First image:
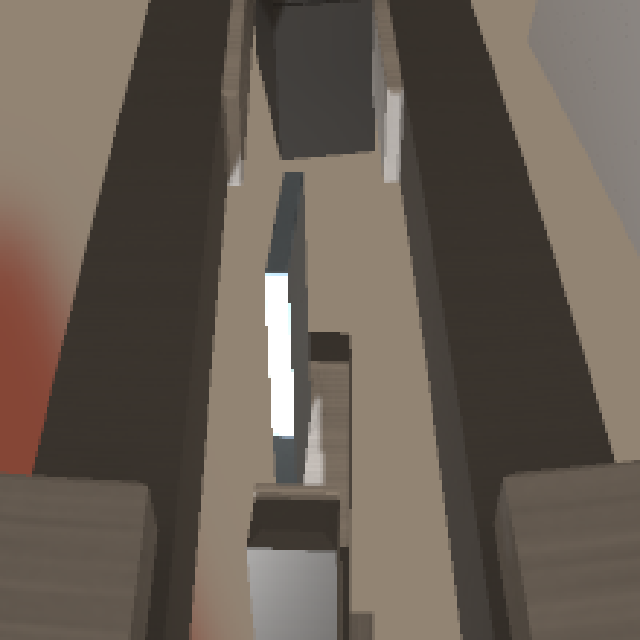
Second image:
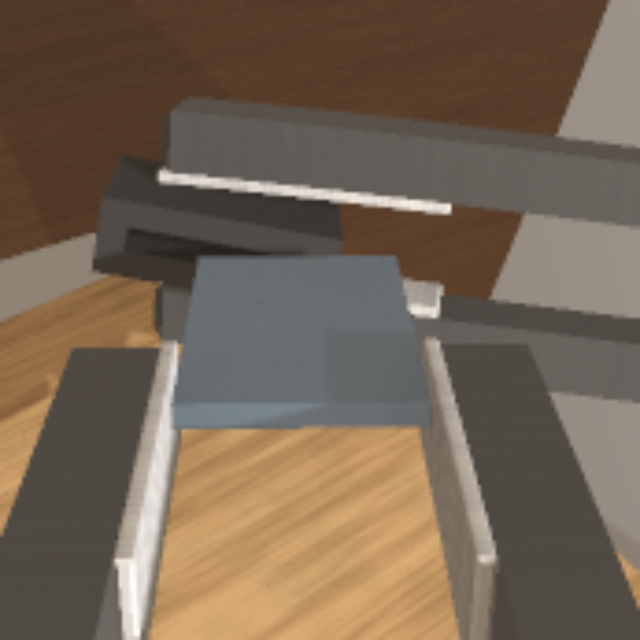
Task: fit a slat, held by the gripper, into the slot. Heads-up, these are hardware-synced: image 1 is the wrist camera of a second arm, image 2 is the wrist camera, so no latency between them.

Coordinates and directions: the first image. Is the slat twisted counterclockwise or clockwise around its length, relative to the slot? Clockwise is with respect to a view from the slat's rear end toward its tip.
Counterclockwise

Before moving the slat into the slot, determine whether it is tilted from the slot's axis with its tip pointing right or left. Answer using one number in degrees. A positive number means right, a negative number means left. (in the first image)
0

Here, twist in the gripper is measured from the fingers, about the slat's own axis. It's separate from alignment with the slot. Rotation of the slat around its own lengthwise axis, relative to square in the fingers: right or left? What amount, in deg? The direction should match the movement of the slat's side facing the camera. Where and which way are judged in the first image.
0 degrees

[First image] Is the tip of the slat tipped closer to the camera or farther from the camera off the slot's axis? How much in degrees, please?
0 degrees

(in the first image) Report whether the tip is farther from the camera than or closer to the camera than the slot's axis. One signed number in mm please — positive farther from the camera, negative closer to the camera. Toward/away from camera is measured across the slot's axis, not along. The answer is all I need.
-11.3

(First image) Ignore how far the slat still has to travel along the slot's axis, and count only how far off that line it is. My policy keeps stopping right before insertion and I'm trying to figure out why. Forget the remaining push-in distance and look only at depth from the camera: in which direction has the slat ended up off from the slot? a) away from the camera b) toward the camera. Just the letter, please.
b

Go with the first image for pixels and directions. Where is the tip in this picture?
[285, 217]

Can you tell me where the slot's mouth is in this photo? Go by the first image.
[309, 98]

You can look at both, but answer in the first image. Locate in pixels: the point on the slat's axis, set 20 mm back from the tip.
[290, 338]

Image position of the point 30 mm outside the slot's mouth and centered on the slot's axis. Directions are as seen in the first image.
[315, 281]

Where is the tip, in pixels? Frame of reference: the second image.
[297, 265]

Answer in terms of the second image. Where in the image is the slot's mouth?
[216, 255]

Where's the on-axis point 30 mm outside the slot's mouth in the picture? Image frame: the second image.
[203, 336]

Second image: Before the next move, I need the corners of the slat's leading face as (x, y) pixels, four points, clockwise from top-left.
[199, 257], [396, 255], [395, 274], [199, 276]

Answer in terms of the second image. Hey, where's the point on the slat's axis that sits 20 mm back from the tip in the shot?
[299, 321]

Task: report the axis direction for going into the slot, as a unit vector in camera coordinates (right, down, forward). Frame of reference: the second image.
[0.03, -0.39, 0.92]

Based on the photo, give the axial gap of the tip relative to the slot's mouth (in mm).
12.0

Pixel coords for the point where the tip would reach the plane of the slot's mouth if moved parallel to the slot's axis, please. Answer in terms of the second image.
[297, 237]

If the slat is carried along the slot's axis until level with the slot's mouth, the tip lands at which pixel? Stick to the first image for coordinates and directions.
[281, 136]
